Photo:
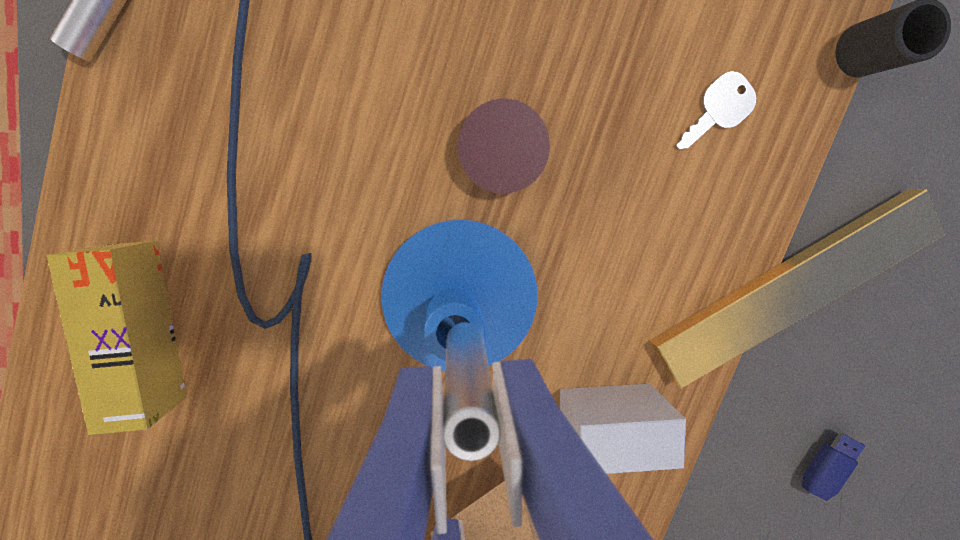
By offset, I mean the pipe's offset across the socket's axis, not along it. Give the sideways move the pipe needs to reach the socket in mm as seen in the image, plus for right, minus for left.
-3.6 mm
